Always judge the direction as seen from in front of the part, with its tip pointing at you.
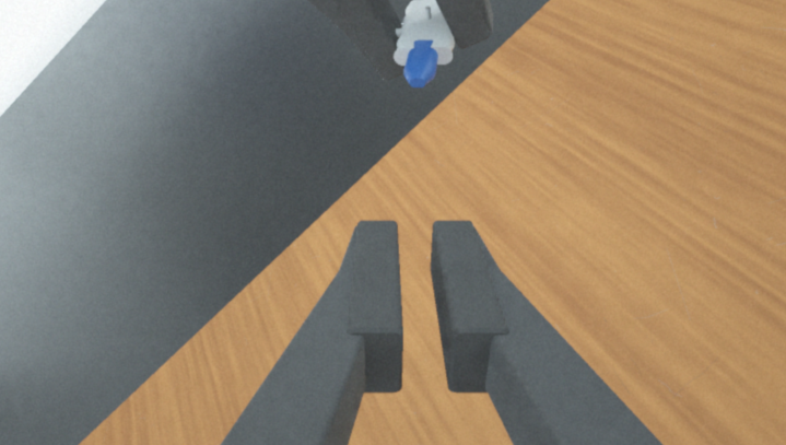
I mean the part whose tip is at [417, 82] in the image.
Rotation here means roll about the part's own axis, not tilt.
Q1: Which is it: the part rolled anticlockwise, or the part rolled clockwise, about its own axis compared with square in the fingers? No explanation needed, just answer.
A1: clockwise

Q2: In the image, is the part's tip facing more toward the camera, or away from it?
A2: toward

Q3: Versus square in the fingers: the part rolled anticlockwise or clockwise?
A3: clockwise
